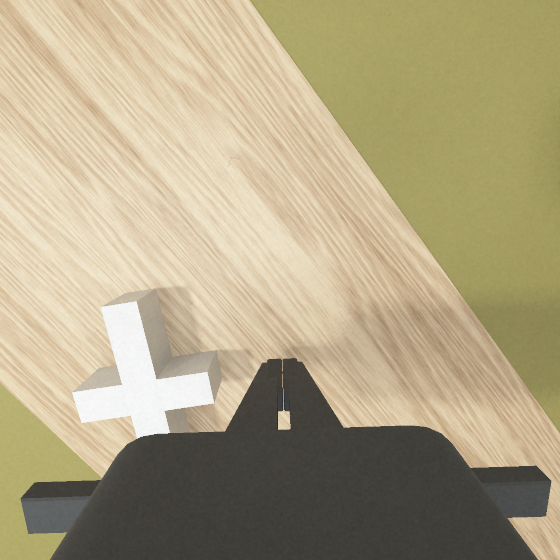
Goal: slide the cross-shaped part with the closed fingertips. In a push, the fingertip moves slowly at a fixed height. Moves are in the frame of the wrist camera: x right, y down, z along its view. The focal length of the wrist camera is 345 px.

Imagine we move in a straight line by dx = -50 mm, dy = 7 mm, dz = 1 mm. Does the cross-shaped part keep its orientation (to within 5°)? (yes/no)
yes

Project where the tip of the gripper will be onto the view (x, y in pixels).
[175, 380]

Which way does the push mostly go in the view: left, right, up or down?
left

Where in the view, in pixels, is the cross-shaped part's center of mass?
[152, 384]

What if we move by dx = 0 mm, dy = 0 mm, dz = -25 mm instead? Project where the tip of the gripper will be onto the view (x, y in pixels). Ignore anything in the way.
[281, 382]

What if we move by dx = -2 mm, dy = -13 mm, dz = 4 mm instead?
[277, 337]

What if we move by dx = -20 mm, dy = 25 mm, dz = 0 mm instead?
[238, 419]
